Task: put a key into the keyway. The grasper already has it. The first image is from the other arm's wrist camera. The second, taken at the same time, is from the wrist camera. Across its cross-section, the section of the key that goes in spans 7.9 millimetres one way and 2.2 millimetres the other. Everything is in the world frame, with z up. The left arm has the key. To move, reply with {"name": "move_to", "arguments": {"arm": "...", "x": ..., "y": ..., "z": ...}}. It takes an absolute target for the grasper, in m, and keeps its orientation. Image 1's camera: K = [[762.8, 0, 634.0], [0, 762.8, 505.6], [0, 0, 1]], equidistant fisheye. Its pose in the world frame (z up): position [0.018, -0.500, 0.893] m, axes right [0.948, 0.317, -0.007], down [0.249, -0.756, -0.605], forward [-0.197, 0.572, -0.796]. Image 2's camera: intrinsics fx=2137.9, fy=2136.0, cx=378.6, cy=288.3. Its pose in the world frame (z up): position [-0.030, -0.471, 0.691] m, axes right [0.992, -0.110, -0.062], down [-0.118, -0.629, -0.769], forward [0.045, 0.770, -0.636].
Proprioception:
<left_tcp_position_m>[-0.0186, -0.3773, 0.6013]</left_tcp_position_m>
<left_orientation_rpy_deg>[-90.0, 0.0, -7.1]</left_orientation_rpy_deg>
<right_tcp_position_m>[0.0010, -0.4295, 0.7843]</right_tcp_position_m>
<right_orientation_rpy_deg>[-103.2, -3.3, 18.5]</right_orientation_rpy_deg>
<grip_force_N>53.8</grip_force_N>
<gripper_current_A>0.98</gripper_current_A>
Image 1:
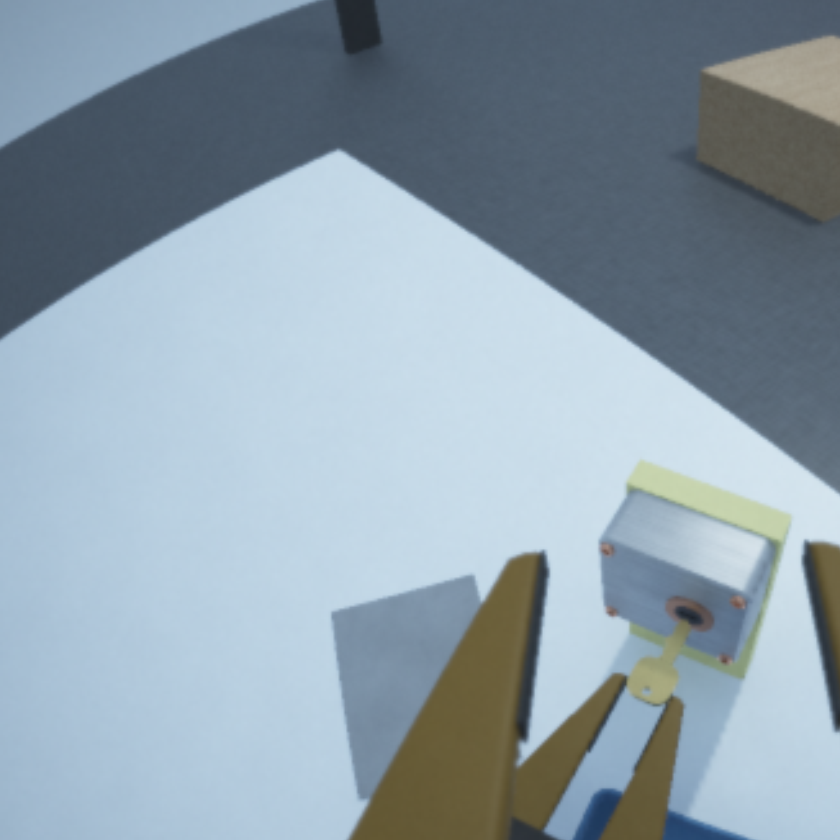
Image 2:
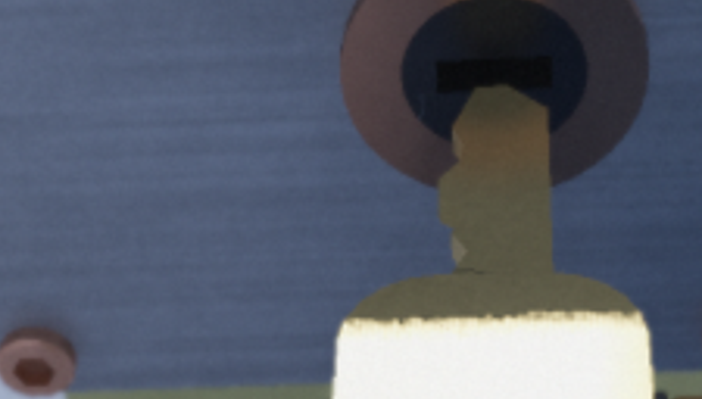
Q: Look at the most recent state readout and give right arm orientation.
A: [-103.2, -3.3, 18.5]
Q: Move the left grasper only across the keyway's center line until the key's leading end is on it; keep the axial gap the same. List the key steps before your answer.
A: Now at [-0.0186, -0.3773, 0.6013]
Move by [0.0002, 0.0000, 0.0000]
x: -0.0186 + 0.0002 = -0.0184
y: -0.3773 + 0.0000 = -0.3773
z: 0.6013 + 0.0000 = 0.6013
Answer: {"name": "move_to", "arguments": {"arm": "left", "x": -0.0184, "y": -0.3773, "z": 0.6013}}
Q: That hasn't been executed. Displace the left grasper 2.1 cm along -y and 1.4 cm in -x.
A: {"name": "move_to", "arguments": {"arm": "left", "x": -0.0326, "y": -0.3983, "z": 0.6013}}
